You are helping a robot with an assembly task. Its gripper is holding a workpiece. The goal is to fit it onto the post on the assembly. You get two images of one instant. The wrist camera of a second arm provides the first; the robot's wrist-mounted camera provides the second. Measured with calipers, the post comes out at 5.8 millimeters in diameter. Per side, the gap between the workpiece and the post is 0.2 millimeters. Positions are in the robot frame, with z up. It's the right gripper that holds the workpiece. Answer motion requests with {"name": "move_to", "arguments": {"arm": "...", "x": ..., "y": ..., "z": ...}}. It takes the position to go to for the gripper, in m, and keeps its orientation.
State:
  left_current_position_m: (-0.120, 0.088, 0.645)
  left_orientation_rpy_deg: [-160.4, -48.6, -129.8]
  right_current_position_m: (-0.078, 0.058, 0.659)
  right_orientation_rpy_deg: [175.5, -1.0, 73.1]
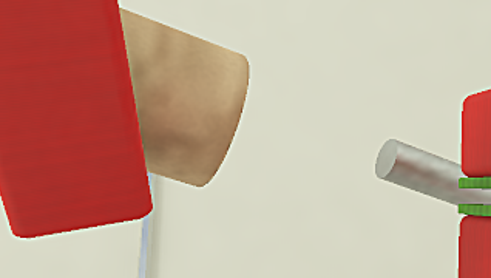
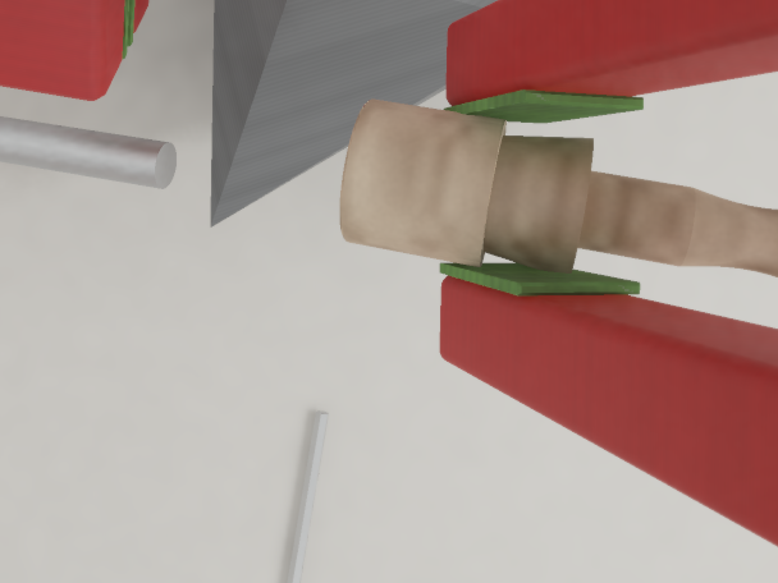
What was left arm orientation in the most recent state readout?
[-160.4, -48.6, -129.8]
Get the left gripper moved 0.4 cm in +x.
{"name": "move_to", "arguments": {"arm": "left", "x": -0.116, "y": 0.088, "z": 0.645}}
